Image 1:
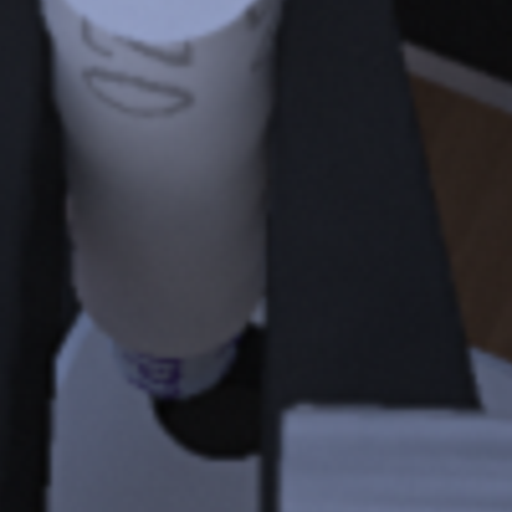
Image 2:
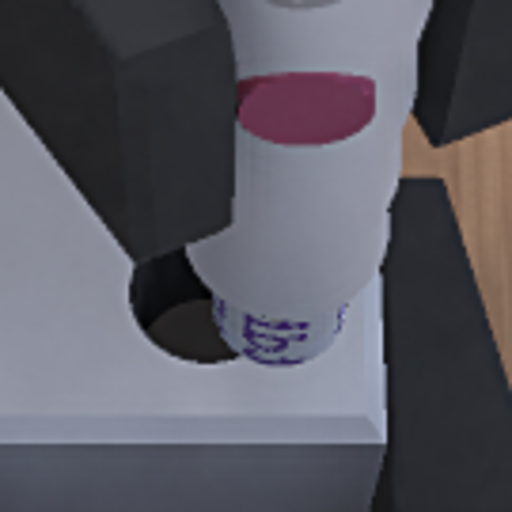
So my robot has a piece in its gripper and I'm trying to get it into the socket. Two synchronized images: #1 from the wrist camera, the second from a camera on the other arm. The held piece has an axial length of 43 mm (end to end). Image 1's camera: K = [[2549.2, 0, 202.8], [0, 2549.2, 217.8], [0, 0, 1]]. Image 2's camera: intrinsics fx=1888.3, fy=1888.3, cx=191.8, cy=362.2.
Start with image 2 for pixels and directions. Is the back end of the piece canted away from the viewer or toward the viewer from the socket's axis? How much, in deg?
0°
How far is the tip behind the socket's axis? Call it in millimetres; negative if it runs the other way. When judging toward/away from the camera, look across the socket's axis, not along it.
-1.0
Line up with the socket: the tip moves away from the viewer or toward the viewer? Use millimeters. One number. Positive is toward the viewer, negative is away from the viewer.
-1.0
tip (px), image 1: [172, 339]
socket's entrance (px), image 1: [226, 388]
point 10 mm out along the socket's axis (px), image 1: [226, 318]
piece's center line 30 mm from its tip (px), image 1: [165, 88]
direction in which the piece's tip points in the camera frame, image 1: [0.00, 0.42, 0.91]
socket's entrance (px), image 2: [207, 291]
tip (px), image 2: [279, 308]
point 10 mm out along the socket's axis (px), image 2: [209, 206]
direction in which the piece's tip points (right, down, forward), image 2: [0.01, 0.39, 0.92]
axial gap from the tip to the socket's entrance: 0.4 mm
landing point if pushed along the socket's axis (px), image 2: [278, 311]
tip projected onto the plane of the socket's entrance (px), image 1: [173, 342]
